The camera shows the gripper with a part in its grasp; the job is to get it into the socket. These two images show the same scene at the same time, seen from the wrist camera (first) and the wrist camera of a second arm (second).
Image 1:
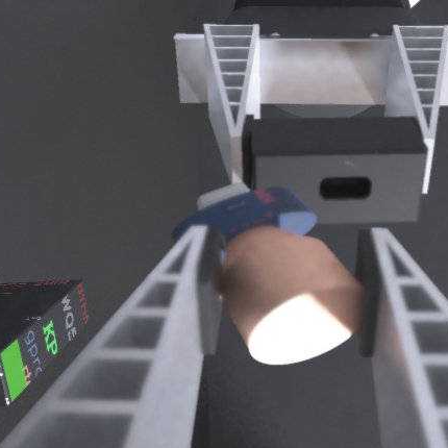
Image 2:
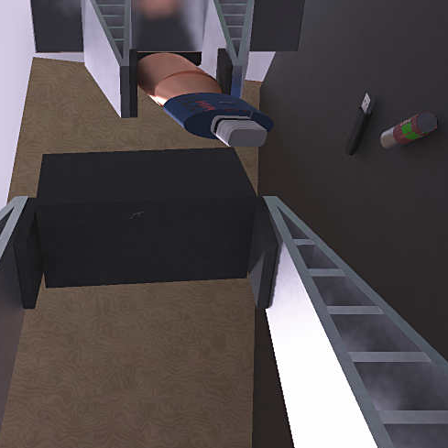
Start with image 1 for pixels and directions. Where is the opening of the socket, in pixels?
[344, 188]
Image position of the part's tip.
[221, 198]
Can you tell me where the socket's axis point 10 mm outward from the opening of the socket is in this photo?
[350, 209]
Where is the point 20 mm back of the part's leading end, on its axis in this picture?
[253, 242]
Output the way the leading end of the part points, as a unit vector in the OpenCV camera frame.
[-0.35, -0.51, 0.79]
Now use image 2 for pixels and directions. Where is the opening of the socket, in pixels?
[132, 187]
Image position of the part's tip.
[247, 138]
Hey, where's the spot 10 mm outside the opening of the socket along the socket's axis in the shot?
[130, 166]
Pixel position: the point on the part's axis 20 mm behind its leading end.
[207, 107]
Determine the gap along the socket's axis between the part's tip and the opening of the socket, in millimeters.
12.8
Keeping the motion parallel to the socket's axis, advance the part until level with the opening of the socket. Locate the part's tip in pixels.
[261, 162]
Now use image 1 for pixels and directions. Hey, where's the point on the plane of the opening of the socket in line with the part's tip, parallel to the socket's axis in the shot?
[223, 172]
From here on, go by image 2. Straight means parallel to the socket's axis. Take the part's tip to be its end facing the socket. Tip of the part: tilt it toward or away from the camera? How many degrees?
Toward, 7°
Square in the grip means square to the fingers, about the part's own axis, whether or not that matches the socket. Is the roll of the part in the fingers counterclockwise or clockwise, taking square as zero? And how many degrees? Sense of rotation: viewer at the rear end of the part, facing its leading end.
11° counterclockwise
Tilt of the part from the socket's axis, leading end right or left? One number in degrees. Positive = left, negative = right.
-17
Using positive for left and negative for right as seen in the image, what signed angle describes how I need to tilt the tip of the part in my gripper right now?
17°
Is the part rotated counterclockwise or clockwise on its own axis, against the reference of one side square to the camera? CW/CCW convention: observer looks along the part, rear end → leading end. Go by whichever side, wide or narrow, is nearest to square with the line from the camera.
clockwise
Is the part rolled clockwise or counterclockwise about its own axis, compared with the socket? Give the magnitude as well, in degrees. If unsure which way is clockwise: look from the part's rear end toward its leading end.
11° counterclockwise
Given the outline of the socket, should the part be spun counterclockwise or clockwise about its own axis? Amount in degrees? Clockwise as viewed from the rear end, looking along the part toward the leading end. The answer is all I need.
11° clockwise
